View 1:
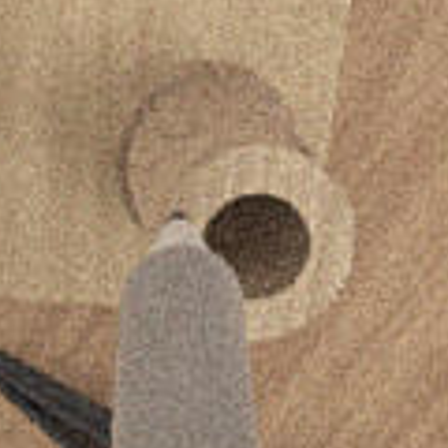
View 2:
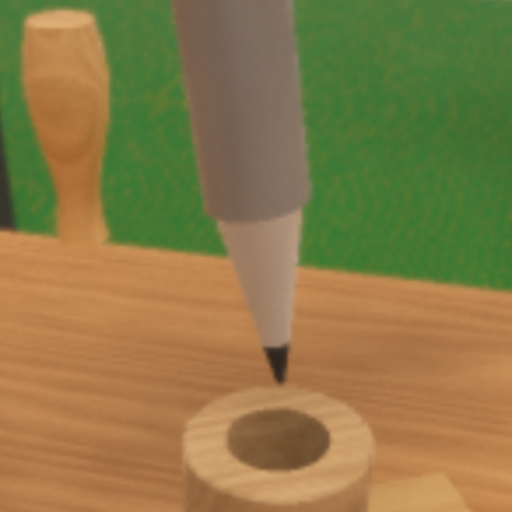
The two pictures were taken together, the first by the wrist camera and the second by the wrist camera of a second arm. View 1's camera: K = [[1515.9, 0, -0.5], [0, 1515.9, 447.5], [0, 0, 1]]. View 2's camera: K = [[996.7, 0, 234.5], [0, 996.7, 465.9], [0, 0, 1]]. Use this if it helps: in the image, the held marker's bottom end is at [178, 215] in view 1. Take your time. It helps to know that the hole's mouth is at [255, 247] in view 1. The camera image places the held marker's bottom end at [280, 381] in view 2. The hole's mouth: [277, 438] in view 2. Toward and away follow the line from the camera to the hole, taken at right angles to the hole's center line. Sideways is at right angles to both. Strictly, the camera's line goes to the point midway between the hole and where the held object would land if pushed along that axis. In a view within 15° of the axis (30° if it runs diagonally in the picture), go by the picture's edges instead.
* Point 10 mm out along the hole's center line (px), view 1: [267, 270]
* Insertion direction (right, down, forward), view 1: [0.01, -0.40, 0.92]
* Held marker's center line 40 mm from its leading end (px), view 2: [243, 89]
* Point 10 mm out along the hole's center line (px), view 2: [279, 375]
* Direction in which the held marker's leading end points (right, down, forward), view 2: [0.14, 0.80, 0.58]
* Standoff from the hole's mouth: 2 mm
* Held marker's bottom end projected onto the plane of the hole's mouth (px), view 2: [280, 391]
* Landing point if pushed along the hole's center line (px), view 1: [176, 211]
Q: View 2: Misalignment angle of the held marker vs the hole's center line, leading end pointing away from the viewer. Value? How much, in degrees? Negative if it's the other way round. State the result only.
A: -2
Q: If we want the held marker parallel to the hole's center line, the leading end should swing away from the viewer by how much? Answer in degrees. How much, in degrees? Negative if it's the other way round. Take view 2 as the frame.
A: 2
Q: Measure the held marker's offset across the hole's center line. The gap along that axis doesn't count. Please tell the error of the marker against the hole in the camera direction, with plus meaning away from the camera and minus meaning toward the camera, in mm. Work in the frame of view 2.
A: +11 mm
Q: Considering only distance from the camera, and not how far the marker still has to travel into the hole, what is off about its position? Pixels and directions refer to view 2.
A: It is too far from the camera
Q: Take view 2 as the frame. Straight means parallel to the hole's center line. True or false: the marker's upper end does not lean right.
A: true
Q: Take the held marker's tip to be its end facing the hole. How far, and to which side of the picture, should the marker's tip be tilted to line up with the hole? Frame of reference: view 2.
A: 8° to the left
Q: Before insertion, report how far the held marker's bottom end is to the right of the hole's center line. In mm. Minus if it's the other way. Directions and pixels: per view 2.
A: 0
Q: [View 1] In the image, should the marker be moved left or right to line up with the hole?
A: Right
